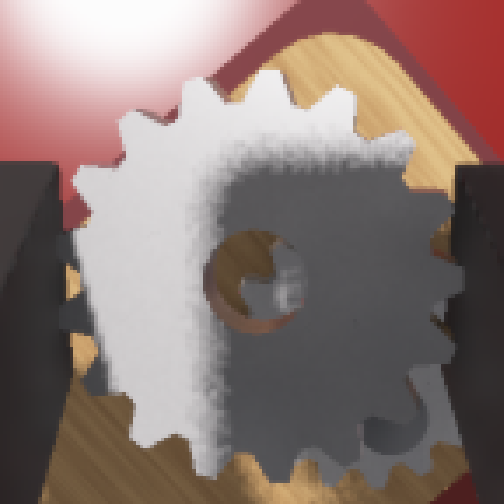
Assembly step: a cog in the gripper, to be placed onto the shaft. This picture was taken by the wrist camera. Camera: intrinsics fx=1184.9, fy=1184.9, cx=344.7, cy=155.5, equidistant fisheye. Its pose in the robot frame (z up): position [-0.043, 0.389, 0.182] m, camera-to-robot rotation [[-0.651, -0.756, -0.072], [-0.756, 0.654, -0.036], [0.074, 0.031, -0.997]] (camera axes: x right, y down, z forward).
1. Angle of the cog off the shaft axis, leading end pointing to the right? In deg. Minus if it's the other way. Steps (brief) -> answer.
Leading end at [263, 271]
10 mm back along its center line: [251, 286]
If it were straight, that would be at [263, 285]
The difference has a component of 12.5 px to the left
At about 11.46 px/mm, that's 12.5 / 11.46 = 1.1 mm
Its tail end leans asin(1.1 / 10) = 6° that way, so its leading end points to the right
Final answer: 6
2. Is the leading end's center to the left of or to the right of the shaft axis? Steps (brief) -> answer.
Leading end at [263, 271], shaft at [392, 420]
Gap along the axis ≈ 9.7 mm
Pushed straight on, it lands at [262, 259]
Its miss has a component of 130.0 px to the left
Scale that way ≈ 9.53 px/mm
Offset = 130.0 / 9.53 = 13.6 mm
Final answer: left
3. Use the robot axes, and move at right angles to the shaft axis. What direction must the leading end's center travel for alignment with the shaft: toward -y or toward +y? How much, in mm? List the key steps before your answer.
Move to the right ≈ 13.6 mm, along [-0.65, -0.76, 0.00]
Move toward the bottom of the picture ≈ 17.5 mm, along [-0.76, 0.65, 0.00]
y: 13.6 × -0.76 + 17.5 × 0.65 = 1.0 mm
Final answer: +y, 1.0 mm
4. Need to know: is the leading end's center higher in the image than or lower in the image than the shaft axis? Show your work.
Leading end at [263, 271], shaft at [392, 420]
Gap along the axis ≈ 9.7 mm
Pushed straight on, it lands at [262, 259]
Its miss has a component of 163.2 px toward the top of the picture
Scale that way ≈ 9.34 px/mm
Offset = 163.2 / 9.34 = 17.5 mm
Final answer: higher
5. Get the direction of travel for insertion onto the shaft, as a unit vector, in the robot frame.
[0.00, 0.00, -1.00]
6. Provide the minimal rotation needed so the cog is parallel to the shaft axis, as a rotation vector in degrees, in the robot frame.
[5, -4, 0]
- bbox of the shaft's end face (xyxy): [356, 385, 428, 455]
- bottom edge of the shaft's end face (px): [392, 455]
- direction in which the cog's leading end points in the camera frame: [0.04, -0.04, 1.00]
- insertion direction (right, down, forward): [-0.07, -0.03, 1.00]
